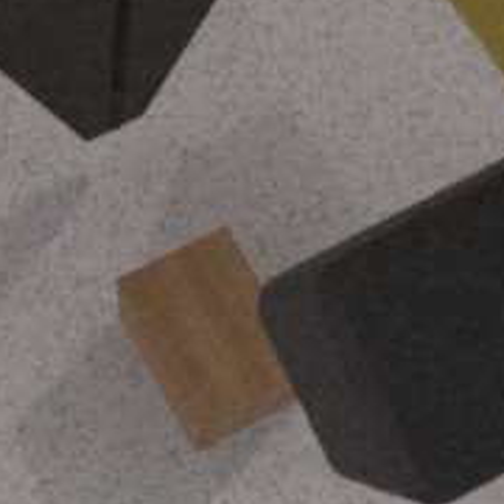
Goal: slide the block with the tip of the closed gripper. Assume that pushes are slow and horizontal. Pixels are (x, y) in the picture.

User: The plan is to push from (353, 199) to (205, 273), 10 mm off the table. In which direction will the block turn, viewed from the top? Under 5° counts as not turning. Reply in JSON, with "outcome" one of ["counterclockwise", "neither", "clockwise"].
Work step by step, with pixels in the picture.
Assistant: In the picture, it goes mostly left.
The center of mass is at (210, 341).
The push's line passes above the center of mass.
Pushing left, above the center of mass, turns it counterclockwise.
Answer: {"outcome": "counterclockwise"}
